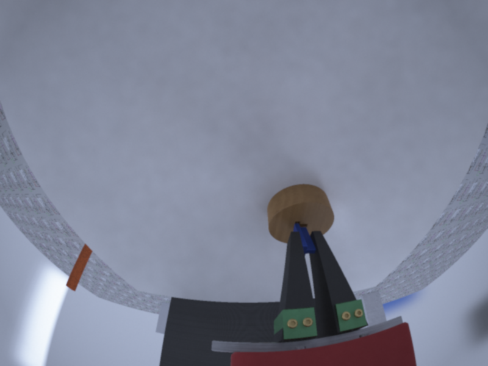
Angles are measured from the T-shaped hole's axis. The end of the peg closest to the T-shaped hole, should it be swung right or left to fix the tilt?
It should be swung right.
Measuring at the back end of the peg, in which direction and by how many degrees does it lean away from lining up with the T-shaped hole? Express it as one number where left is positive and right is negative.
-6°
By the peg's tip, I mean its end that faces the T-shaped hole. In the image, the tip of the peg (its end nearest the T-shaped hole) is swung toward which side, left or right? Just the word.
left
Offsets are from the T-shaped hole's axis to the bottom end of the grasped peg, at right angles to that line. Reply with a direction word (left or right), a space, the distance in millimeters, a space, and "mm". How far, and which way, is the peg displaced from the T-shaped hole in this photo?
left 1.5 mm
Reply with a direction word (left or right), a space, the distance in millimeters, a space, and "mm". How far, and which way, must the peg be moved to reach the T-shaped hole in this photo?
right 1.5 mm
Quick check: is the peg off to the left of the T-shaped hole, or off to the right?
It's off to the left.
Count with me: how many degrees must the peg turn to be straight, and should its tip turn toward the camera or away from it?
18 degrees, toward the camera.
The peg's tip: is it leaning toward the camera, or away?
away
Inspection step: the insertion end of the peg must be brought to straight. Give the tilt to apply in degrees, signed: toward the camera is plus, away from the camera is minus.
18°
